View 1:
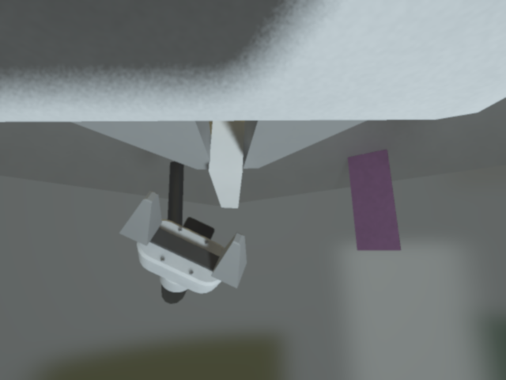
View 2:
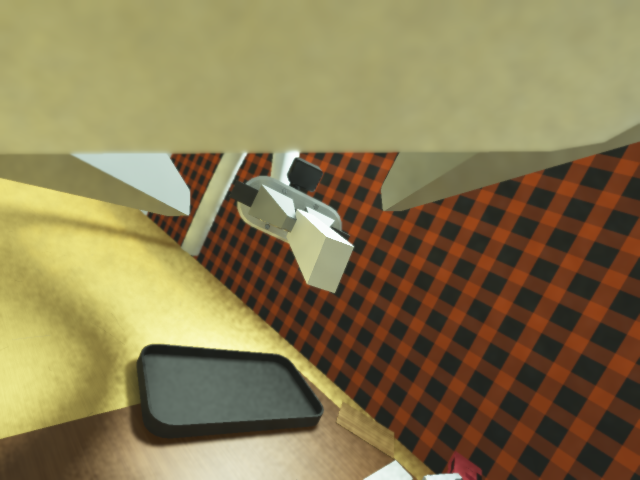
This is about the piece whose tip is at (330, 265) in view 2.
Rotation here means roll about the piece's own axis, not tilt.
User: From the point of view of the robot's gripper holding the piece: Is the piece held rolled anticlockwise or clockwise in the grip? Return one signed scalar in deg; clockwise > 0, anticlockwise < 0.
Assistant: 5.2

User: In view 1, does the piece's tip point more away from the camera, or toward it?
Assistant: Away

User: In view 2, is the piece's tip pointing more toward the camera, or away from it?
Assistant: Toward
